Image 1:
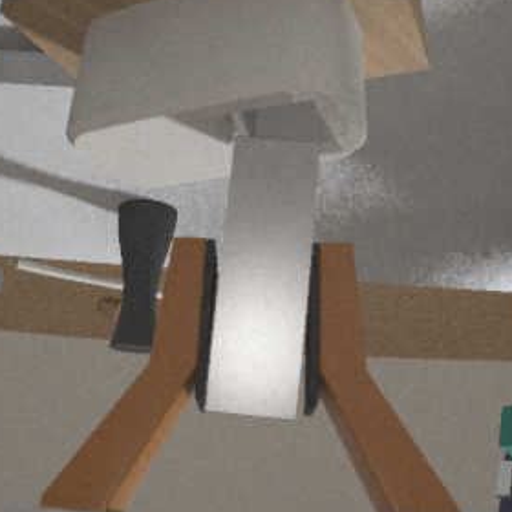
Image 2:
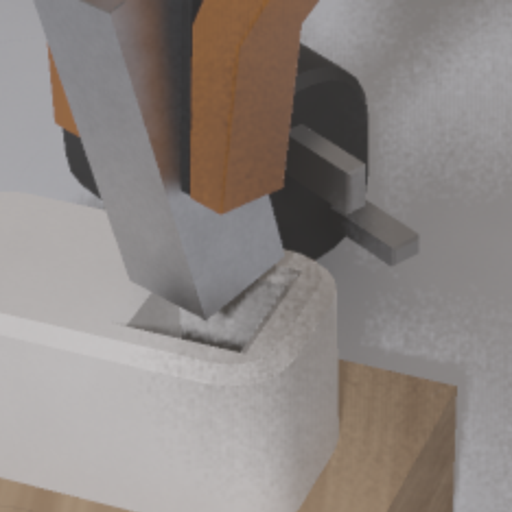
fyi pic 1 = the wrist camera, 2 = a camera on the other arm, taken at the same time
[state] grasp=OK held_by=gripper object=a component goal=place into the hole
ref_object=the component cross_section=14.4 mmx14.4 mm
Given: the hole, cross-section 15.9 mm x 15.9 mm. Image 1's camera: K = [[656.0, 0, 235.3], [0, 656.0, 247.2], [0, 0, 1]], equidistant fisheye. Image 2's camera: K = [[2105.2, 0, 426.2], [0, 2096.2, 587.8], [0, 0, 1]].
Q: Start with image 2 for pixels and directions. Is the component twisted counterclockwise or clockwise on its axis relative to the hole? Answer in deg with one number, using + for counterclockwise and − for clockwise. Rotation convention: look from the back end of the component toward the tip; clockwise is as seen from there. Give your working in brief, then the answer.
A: Across its tip, its midline runs from (167, 301) to (246, 237)
Matched to the hole, that would run from (185, 306) to (228, 233)
So it's rolled about 23° clockwise
Answer: -23
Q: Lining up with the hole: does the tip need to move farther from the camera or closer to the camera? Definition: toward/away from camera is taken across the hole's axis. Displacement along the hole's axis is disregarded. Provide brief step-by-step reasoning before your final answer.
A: Image 2: tip at (207, 269), hole at (205, 296)
Image 1: tip at (276, 151), hole at (278, 135)
Let g be the gap along the axis, d the offset away from image 2's camera, and s the offset to the right in image 2
s ≈ 0.4 mm
In image 2 it looks 3.4 mm out along the axis: 0.81 g + 0.58 d = 3.4
In image 1 it looks 2.8 mm out along the axis: 0.87 g - 0.33 d - 0.36 s = 2.8
Solving: g = 3.7 mm, d = 0.7 mm
Answer: Closer
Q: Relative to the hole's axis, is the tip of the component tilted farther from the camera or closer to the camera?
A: Farther
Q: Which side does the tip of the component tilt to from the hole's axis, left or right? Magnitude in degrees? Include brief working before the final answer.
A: Tip at (207, 269)
30 mm back along its center line: (148, 77)
If it were straight, that would be at (193, 61)
The difference has a component of 45.7 px left
At about 8.49 px/mm, that's 45.7 / 8.49 = 5.4 mm
Its back end leans asin(5.4 / 30) = 10° that way, so its tip points right
Answer: Right, 10 deg
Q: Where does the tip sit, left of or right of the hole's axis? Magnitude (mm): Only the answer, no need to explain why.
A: Right, 0.4 mm
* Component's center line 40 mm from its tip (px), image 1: (254, 378)
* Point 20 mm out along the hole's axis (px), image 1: (275, 238)
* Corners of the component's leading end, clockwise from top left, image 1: (234, 134), (320, 142), (314, 166), (238, 159)
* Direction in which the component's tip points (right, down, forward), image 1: [0.10, -0.98, 0.15]
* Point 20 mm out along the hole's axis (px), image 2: (196, 163)
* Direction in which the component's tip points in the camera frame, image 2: [0.15, 0.65, 0.75]
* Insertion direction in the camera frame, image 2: [-0.02, 0.72, 0.69]
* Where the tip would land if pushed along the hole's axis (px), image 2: (208, 292)
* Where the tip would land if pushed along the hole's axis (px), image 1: (277, 133)
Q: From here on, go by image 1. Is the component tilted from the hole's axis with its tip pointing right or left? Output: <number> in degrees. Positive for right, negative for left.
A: 4
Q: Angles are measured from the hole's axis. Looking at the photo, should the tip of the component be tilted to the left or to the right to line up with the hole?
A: To the left.
